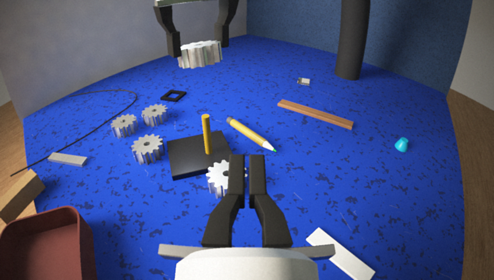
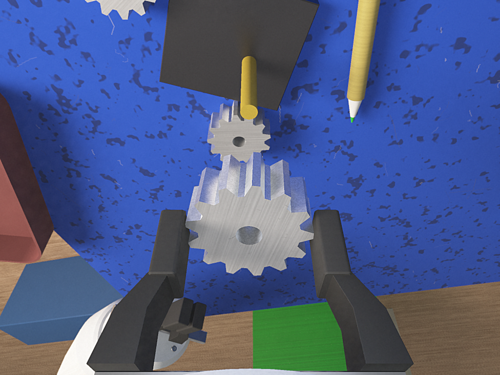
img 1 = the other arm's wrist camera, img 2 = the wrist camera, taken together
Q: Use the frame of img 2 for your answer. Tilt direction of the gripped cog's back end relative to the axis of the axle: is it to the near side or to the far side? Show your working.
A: Leading end at [250, 200]
20 mm back along its center line: [249, 235]
If it were straight, that would be at [250, 239]
The difference has a component of 3.6 px to the near side
At about 1.6 px/mm, that's 3.6 / 1.6 = 2.2 mm
Its back end leans asin(2.2 / 20) = 6° that way, so its leading end points to the far side
Answer: Near side
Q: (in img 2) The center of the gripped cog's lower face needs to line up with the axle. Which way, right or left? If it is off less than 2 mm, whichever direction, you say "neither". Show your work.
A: Leading end at [250, 200], axle at [249, 112]
Gap along the axis ≈ 67.6 mm
Pushed straight on, it lands at [250, 108]
Its miss has a component of 1.6 px right
Scale that way ≈ 1.82 px/mm
Offset = 1.6 / 1.82 = 0.9 mm
Answer: neither
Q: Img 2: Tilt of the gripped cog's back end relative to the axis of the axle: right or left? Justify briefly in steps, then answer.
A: Leading end at [250, 200]
20 mm back along its center line: [249, 235]
If it were straight, that would be at [250, 239]
The difference has a component of 1.8 px left
At about 2.66 px/mm, that's 1.8 / 2.66 = 0.7 mm
Its back end leans asin(0.7 / 20) = 2° that way, so its leading end points right
Answer: Left
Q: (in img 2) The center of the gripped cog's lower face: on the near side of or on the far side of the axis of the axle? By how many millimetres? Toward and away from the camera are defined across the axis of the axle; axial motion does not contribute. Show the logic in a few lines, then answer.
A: Img 2: leading end at [250, 200], axle at [249, 112]
Img 1: leading end at [200, 62], axle at [205, 116]
Let g be the gap along the axis, d the offset away from img 2's camera, and s the offset to the right in img 2
s ≈ 0.9 mm
In img 2 it looks 35.8 mm out along the axis: 0.56 g + 0.83 d = 35.8
In img 1 it looks 59.4 mm out along the axis: 0.86 g - 0.46 d + 0.21 s = 59.4
Solving: g = 67.5 mm, d = -2.4 mm
Answer: Near side, 2.4 mm
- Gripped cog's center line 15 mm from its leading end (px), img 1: [198, 49]
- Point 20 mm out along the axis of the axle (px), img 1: [204, 101]
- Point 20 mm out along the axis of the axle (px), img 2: [248, 134]
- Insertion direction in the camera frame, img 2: [0.00, -0.71, 0.70]
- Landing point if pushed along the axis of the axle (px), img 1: [205, 115]
